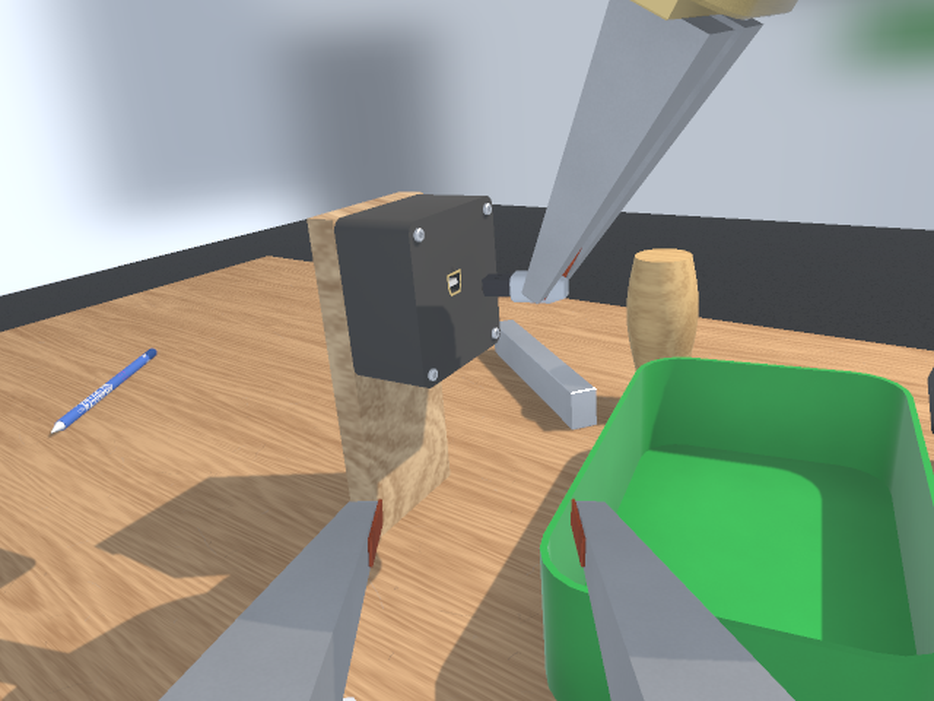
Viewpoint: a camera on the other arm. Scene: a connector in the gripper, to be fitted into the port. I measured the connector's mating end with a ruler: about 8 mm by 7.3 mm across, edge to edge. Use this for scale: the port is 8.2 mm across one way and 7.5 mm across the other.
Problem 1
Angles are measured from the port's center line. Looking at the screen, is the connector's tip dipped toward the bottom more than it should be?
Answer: Yes
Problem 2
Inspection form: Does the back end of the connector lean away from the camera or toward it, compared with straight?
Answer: The back end leans 9° away from the camera.
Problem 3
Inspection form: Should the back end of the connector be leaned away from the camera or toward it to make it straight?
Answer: The back end should be leaned 9° toward the camera.
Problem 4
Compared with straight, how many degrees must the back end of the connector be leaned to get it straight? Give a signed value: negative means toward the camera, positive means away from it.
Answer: -9°
